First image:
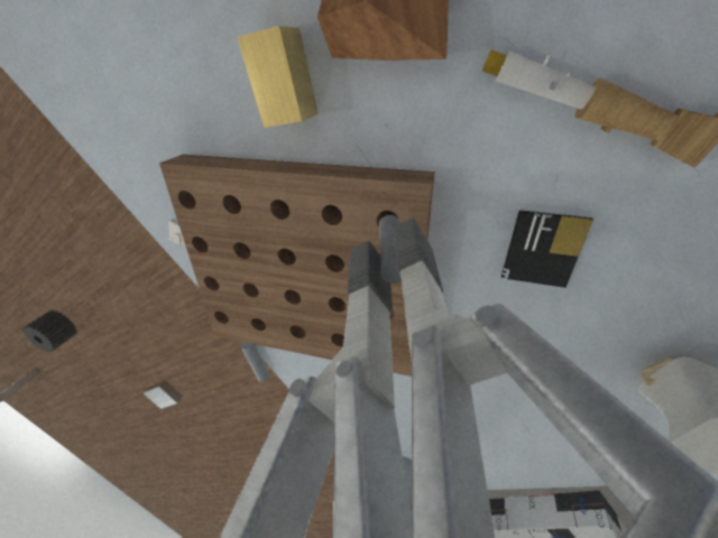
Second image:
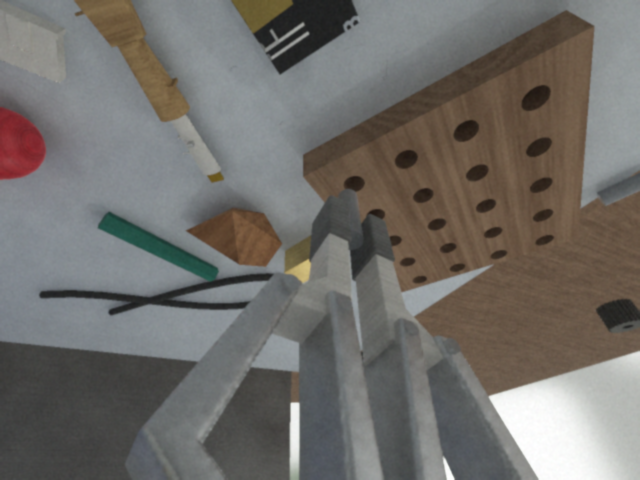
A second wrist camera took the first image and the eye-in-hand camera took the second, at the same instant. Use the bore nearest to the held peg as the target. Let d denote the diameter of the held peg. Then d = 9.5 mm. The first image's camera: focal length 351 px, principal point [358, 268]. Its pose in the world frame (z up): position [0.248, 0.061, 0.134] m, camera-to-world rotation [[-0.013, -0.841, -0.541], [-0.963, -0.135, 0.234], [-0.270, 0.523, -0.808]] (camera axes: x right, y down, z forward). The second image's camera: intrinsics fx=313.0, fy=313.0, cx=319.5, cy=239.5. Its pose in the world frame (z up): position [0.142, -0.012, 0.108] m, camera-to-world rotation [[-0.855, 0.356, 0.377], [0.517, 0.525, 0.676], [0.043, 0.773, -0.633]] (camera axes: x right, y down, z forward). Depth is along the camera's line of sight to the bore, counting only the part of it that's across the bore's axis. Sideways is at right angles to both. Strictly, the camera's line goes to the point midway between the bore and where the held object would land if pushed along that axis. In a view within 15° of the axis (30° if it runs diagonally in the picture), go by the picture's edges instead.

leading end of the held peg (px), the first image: [389, 224]
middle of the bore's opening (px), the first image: [387, 221]
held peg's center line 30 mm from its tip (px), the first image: [393, 265]
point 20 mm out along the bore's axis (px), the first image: [378, 240]
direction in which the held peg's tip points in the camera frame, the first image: [0.03, -0.60, 0.80]
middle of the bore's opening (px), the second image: [354, 184]
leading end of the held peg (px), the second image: [347, 197]
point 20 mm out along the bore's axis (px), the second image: [358, 212]
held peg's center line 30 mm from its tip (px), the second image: [350, 233]
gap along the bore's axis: 11 mm
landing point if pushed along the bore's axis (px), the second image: [345, 183]
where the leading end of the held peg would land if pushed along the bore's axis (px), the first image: [394, 215]

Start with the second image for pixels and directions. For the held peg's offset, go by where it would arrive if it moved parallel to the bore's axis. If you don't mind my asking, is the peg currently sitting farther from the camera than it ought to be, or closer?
closer

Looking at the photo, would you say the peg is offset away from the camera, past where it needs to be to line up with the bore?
No

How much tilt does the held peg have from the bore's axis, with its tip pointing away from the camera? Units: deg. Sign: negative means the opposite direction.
15

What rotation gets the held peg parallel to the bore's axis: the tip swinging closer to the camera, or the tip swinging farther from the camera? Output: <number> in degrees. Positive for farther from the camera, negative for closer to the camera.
-15

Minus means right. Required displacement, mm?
-4 mm

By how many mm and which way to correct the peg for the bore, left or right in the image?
4 mm right

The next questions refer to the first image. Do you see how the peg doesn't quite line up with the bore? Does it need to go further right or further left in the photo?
It needs to go further left.

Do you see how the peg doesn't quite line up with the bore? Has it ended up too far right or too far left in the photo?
It's ended up too far right.
